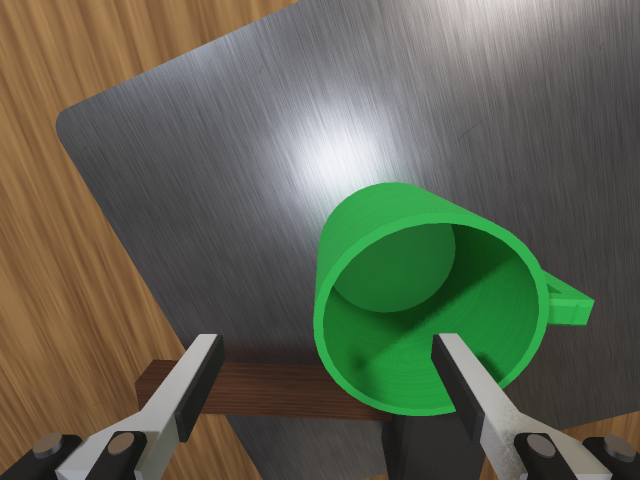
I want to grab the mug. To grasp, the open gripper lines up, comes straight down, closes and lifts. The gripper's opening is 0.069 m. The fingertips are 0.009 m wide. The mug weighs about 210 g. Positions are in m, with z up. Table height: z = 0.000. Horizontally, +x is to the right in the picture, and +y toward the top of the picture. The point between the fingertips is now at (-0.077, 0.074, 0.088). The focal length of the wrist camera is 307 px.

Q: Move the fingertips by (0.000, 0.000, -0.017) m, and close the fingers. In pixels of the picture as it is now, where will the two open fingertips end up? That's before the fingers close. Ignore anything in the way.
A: (238, 318) and (417, 317)

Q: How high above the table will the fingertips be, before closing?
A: 0.071 m

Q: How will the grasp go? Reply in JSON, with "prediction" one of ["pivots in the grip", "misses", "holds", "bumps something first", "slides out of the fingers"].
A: {"prediction": "holds"}
